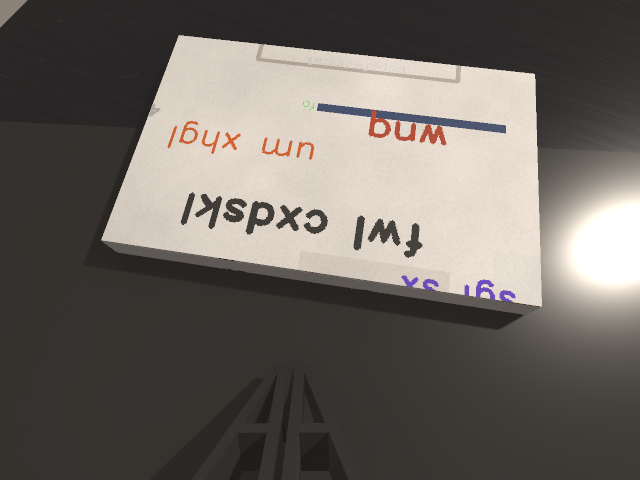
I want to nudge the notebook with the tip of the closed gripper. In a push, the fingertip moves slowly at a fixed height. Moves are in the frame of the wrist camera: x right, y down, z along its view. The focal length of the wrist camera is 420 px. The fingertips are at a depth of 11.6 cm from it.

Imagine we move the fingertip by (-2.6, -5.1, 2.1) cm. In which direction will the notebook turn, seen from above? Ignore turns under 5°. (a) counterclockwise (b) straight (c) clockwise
c

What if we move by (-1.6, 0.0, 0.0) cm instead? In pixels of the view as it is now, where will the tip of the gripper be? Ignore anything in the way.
(235, 373)
